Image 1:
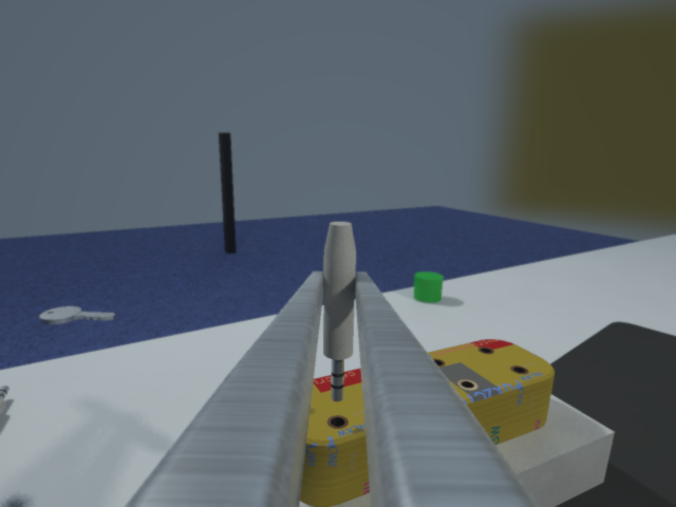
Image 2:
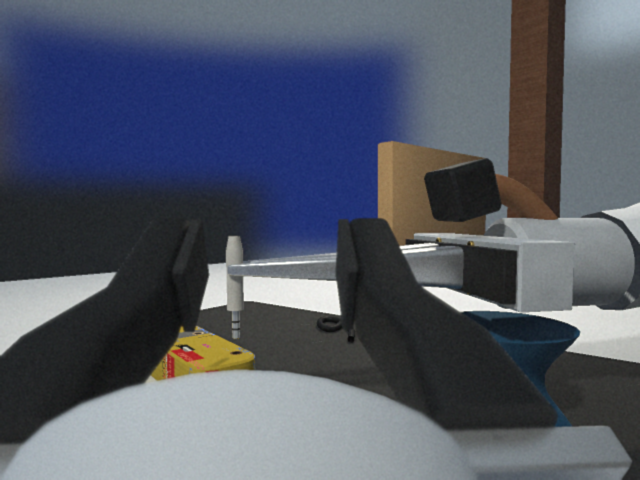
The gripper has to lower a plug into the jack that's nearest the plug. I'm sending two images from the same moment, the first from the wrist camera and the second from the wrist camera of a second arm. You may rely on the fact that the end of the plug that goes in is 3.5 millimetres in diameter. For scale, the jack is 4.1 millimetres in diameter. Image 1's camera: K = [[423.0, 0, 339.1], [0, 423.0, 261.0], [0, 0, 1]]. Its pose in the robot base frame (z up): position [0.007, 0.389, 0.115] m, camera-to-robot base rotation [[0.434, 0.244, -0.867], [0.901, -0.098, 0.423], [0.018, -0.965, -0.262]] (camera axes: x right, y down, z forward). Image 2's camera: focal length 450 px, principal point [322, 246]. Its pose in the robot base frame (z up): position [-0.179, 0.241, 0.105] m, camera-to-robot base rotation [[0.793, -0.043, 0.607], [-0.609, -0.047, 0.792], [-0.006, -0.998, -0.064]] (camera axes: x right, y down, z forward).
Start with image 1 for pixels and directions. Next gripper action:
It's lined up and straight, so guide it straight in.
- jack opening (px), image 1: [337, 422]
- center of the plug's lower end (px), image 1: [337, 399]
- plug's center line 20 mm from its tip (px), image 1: [338, 331]
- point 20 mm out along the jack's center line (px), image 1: [339, 356]
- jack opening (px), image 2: [236, 352]
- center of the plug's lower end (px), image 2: [236, 338]
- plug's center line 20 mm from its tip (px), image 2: [235, 296]
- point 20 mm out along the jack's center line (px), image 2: [235, 311]
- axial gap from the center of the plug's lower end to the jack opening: 7.1 mm
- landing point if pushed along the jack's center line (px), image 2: [236, 353]
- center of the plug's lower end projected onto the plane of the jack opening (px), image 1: [336, 422]
